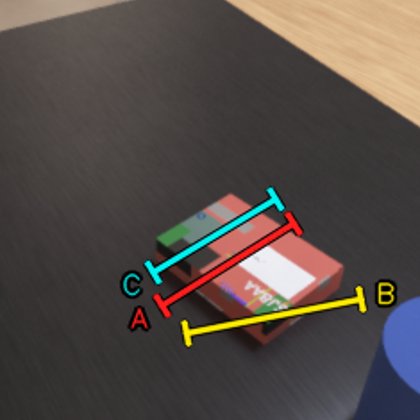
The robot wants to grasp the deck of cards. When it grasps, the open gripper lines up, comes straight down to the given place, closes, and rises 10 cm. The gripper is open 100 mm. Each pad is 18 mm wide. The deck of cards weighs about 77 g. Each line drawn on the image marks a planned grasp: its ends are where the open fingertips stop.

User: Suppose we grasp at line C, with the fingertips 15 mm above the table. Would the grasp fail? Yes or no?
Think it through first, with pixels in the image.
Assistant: Open fingertips: (153, 272) and (275, 199)
Way in: clear.
The fingers overlap it by 3 mm from their tips.
Width at the pads: 62 mm
Once gripped, the pads press on it head-on.
Weight: about 77 g
Center of mass: (246, 262), 24 mm horizontally from the middle of where it's gripped
The pads can hold that.
Answer: No
